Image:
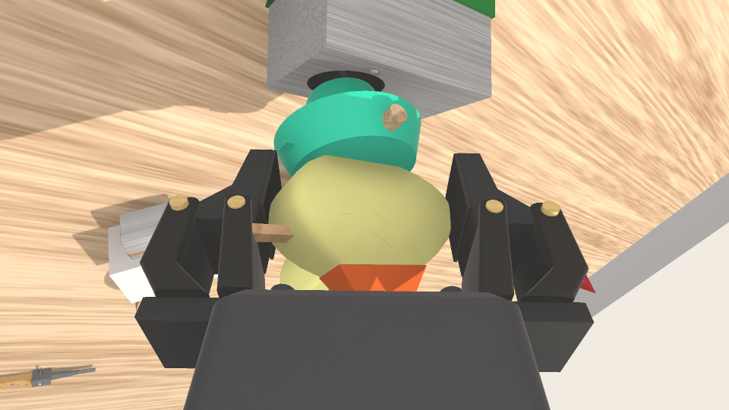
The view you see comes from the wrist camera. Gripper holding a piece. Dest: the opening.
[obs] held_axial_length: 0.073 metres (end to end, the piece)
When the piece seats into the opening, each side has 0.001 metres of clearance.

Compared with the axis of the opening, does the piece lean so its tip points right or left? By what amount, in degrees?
10 deg left

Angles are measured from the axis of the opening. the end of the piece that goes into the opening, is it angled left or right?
left

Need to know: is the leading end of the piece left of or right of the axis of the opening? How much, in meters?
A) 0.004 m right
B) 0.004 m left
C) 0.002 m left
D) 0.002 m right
C

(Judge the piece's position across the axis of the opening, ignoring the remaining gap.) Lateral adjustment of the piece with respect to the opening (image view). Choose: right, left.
Right

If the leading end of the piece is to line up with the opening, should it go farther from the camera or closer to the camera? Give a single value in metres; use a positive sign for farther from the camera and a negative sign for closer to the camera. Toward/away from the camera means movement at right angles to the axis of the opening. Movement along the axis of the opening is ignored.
-0.002

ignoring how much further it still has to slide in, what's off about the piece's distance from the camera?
it's too far

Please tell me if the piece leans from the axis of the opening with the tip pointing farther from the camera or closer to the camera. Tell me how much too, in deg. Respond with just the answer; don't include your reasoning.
20 deg farther

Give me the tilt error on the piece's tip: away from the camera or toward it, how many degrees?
Away from the camera, 20°
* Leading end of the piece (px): (341, 100)
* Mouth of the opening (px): (346, 85)
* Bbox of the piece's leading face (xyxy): [307, 77, 374, 120]
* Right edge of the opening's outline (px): (384, 86)
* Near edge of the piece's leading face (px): (339, 78)
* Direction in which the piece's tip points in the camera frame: [-0.18, -0.90, 0.40]
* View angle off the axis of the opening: 70 deg
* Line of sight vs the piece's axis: 53 deg
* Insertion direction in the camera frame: [0.01, -1.00, 0.08]
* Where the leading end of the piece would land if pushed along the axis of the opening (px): (341, 86)
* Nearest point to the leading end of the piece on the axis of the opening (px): (345, 99)
